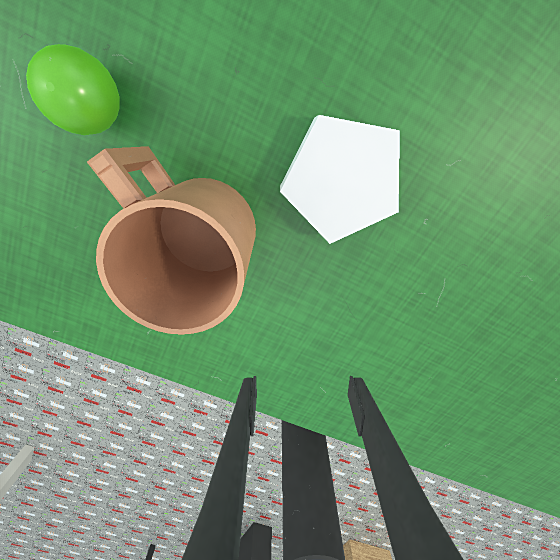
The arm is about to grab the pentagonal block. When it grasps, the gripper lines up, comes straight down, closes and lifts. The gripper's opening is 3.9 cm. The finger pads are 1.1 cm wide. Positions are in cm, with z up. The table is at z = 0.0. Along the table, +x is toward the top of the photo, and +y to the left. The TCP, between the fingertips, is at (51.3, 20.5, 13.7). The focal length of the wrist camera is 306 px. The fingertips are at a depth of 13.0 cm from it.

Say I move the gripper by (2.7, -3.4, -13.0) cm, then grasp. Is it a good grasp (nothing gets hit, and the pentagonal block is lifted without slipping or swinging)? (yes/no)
no

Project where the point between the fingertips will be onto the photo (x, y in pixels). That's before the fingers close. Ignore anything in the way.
(335, 235)

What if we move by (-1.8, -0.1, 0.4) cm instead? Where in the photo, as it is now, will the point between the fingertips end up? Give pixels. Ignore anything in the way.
(304, 423)

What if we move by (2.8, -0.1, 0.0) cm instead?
(308, 330)
